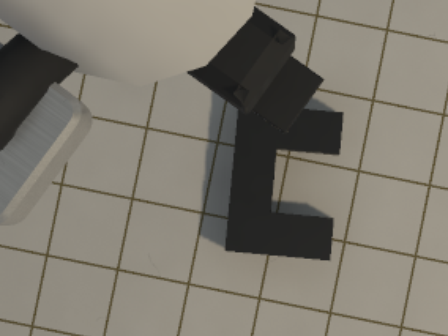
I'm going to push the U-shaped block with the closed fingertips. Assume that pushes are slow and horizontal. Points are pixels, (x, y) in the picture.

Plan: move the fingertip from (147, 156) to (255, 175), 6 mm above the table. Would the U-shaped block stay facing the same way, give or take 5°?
Yes
